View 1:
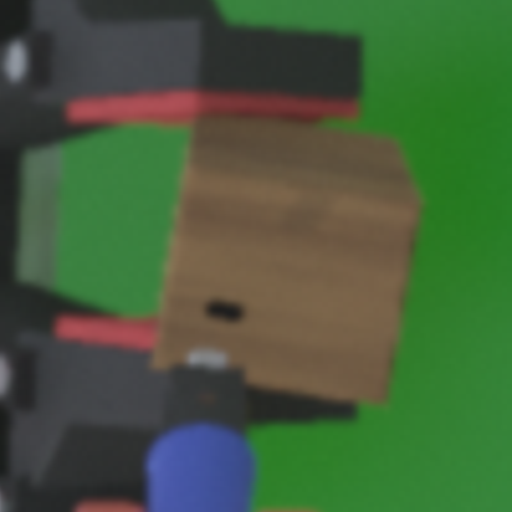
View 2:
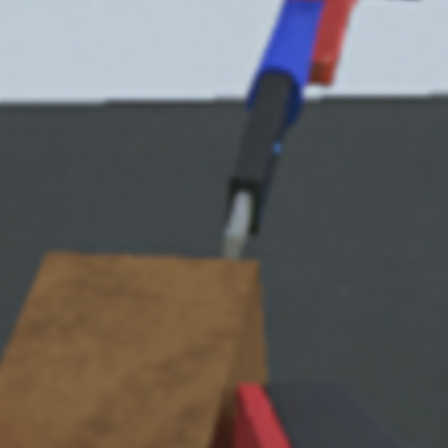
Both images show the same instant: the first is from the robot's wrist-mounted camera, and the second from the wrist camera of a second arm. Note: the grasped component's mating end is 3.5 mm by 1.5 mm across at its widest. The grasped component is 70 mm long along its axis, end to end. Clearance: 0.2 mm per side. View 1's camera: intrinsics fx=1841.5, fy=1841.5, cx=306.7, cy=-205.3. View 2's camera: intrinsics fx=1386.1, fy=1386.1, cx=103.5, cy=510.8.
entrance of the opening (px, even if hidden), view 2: [192, 304]

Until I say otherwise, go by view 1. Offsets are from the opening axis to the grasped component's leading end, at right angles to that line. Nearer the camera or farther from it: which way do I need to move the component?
Nearer the camera.

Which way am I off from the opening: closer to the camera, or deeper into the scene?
Deeper into the scene.
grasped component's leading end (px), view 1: [208, 359]
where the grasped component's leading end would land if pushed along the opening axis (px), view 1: [210, 334]

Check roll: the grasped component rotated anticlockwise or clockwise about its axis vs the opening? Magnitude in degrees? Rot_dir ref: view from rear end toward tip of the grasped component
Unclear from this view: probably between 5 degrees clockwise and 28 degrees anticlockwise. A closer look or another angle would help.
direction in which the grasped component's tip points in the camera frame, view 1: [-0.04, -0.02, 1.00]
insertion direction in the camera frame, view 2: [-0.24, 0.74, -0.62]
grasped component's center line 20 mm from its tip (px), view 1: [204, 436]
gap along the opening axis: 8 mm
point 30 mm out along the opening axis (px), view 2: [247, 127]
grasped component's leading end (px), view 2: [231, 248]
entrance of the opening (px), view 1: [224, 310]
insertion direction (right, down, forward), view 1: [-0.04, -0.02, 1.00]
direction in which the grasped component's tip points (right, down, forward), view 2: [-0.24, 0.74, -0.62]
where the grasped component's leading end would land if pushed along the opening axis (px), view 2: [217, 297]
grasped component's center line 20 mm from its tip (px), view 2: [265, 132]
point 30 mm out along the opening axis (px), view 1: [221, 419]

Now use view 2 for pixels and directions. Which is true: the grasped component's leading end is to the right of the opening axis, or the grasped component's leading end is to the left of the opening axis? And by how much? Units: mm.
right, 2 mm

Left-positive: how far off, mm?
-2 mm
